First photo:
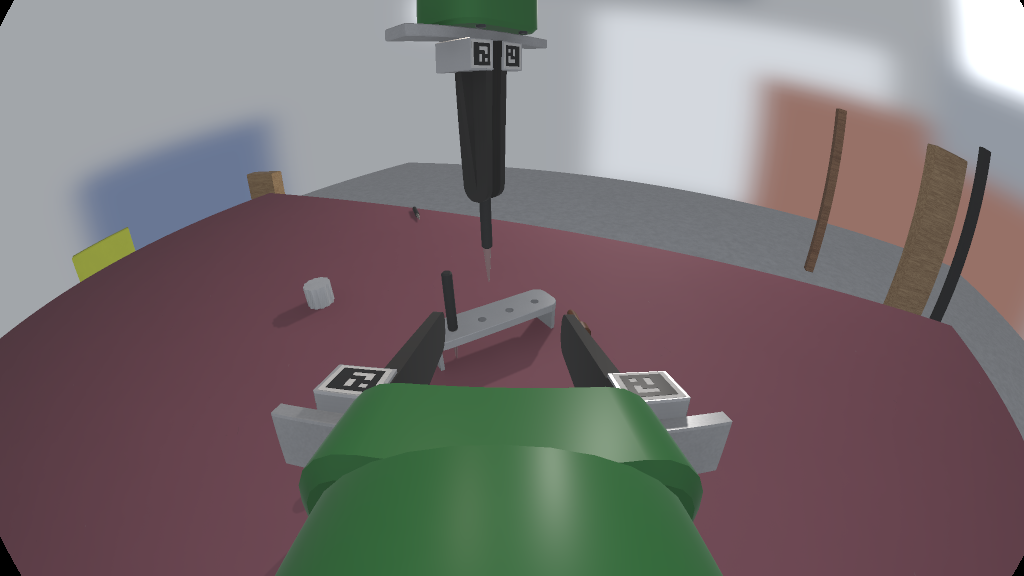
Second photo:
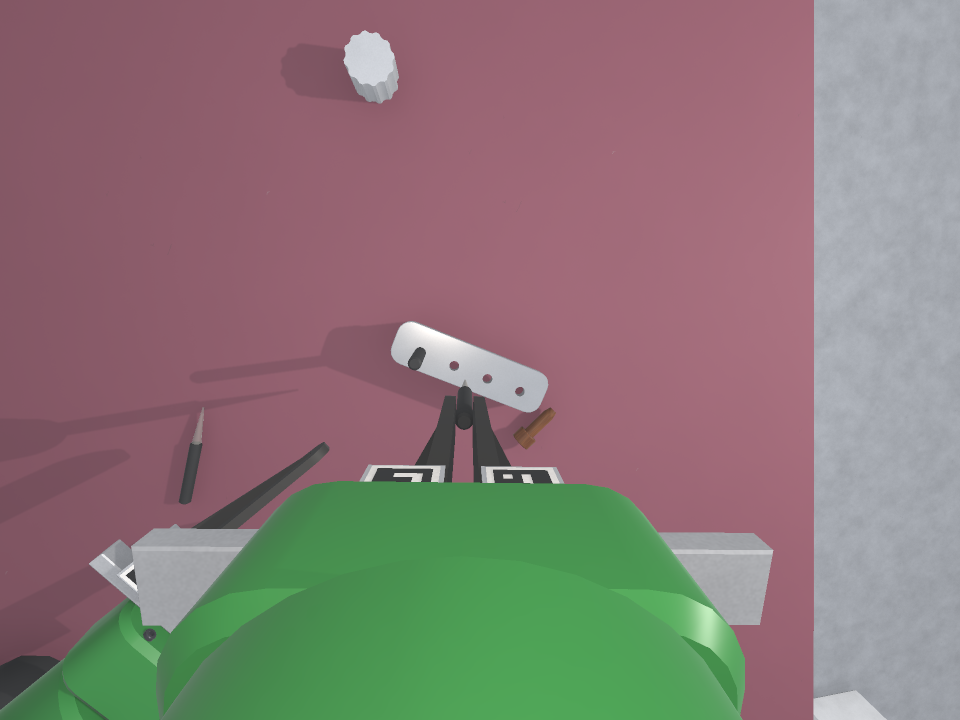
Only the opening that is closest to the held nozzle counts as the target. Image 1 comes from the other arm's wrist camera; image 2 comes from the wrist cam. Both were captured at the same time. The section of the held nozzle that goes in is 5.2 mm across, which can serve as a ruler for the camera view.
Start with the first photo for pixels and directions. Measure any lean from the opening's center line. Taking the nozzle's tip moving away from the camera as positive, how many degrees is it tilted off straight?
3°
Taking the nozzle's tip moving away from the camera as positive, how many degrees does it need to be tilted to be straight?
-3°
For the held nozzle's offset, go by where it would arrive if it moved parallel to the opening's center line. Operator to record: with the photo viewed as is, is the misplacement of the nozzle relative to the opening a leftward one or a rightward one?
Rightward
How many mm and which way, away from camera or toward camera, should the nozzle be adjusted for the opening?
1.9 mm toward the camera.
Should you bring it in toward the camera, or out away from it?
In toward the camera
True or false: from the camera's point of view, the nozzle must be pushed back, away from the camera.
False
